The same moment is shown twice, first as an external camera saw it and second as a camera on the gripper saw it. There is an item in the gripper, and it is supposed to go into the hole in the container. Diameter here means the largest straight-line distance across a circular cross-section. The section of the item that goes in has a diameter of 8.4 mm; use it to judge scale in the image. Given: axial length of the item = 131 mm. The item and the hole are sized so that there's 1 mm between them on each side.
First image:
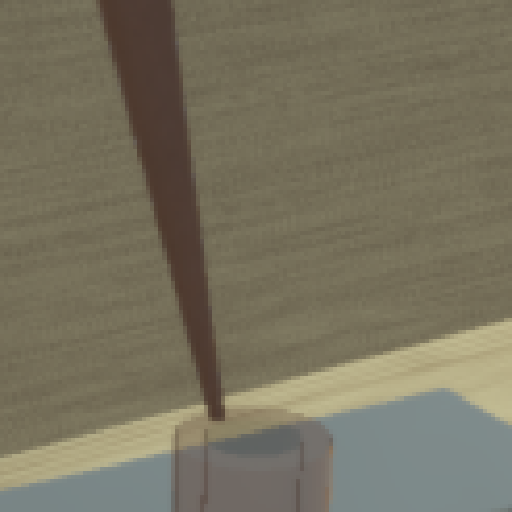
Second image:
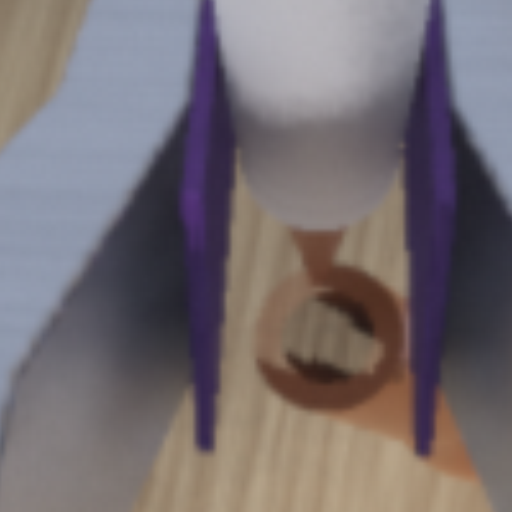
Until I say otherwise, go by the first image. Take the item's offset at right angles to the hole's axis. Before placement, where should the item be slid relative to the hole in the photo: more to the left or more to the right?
It should be slid more to the right.

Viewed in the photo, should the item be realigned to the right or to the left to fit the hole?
Right

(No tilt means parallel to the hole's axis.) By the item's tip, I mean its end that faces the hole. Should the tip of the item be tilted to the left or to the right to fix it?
The tip should be tilted to the left.

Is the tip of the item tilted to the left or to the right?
The tip is tilted to the right.

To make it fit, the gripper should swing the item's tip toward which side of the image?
Left

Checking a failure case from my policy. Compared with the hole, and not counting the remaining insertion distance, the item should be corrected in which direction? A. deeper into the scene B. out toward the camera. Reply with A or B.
A

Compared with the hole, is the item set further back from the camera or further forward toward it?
Further forward

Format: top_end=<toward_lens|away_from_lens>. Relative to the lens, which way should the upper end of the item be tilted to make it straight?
top_end=toward_lens

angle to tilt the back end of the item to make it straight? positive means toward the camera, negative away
+10°
